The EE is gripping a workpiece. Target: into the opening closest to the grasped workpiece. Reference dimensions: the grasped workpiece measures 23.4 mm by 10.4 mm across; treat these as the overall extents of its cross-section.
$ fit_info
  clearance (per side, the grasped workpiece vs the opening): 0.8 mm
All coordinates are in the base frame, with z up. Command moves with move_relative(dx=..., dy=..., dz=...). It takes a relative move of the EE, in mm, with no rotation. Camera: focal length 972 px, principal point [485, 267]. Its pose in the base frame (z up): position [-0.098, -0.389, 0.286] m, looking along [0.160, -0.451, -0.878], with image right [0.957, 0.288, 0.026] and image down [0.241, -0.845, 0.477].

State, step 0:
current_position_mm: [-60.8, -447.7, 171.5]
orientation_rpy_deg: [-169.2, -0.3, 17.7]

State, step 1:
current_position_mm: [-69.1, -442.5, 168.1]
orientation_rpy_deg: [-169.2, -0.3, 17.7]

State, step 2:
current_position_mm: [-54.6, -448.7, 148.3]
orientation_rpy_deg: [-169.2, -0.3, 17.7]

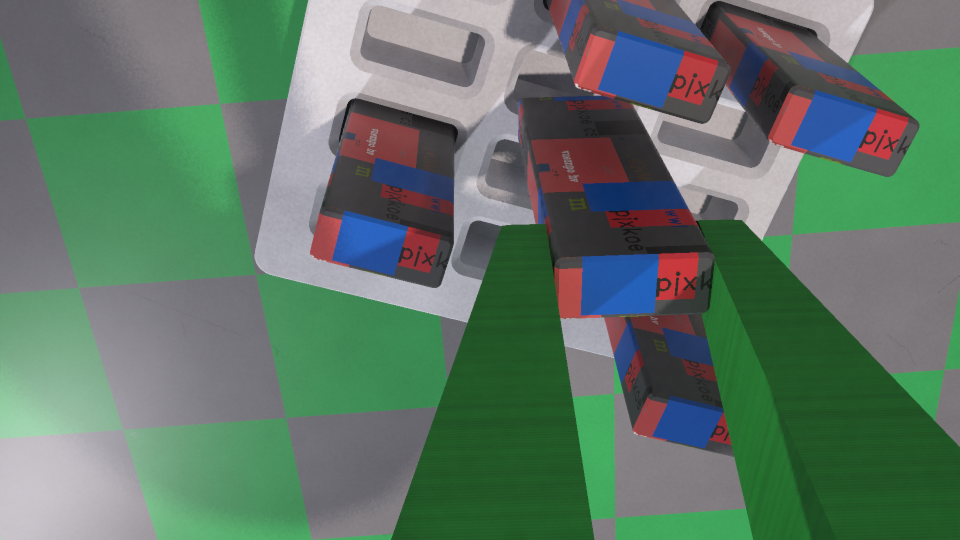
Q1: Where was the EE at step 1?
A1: [-69.1, -442.5, 168.1]
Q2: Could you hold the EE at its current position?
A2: move_relative(dx=0.0, dy=0.0, dz=0.0)
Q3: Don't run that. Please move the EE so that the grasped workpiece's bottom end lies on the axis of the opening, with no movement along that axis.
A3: move_relative(dx=-0.4, dy=3.8, dz=0.0)
